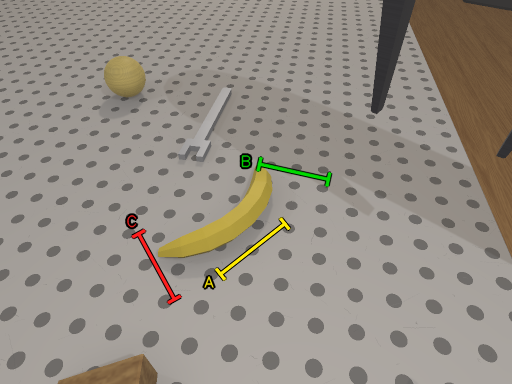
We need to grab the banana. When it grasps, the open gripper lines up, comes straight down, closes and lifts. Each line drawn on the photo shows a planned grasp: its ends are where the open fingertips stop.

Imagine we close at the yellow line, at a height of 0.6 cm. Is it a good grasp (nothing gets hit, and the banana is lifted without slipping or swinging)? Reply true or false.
false
